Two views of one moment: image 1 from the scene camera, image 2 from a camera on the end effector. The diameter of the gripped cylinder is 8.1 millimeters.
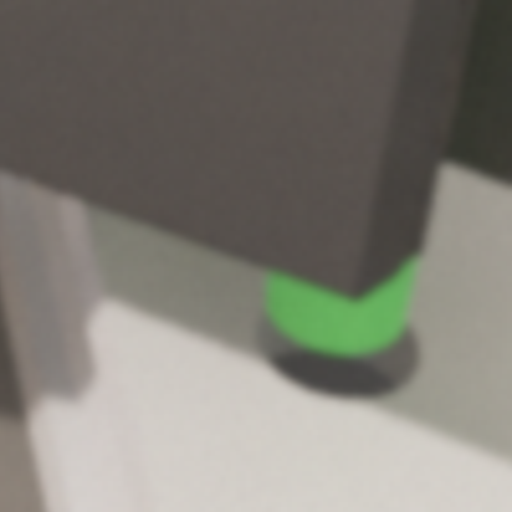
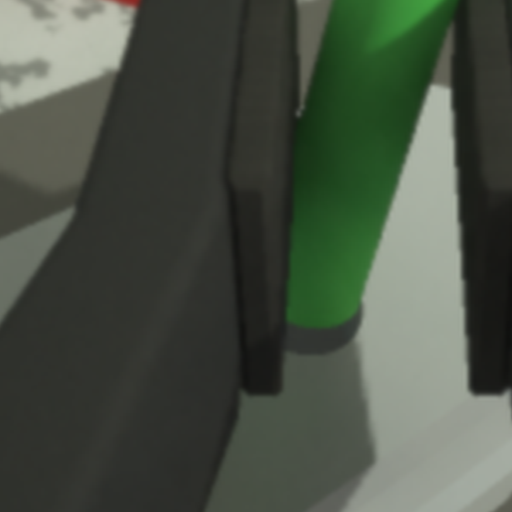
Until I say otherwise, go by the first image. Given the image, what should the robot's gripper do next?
Shift the gripped cylinder 1 mm right. Then slide it straight in.
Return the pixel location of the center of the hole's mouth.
(338, 344)
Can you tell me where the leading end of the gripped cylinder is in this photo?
(335, 304)
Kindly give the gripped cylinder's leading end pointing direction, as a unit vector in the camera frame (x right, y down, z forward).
[-0.07, 0.78, 0.62]
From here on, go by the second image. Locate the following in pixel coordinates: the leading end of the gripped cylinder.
(309, 282)
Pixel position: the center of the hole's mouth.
(302, 300)
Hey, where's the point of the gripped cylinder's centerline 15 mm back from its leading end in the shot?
(355, 129)
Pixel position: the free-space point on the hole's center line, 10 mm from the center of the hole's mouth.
(331, 203)
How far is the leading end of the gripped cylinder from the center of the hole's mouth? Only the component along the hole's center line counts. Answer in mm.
3 mm
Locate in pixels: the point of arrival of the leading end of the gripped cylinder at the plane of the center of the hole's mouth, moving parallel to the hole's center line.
(301, 307)
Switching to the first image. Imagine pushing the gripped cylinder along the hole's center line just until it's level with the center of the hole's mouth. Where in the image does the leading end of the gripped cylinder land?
(328, 339)
